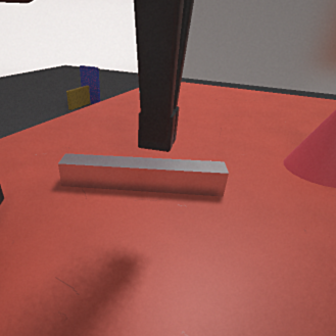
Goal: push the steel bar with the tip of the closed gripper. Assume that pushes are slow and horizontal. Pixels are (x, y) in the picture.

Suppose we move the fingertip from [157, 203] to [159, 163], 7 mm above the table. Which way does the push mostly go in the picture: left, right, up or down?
up

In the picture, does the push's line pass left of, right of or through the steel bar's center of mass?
Right of it

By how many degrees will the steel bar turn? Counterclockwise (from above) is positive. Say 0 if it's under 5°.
41
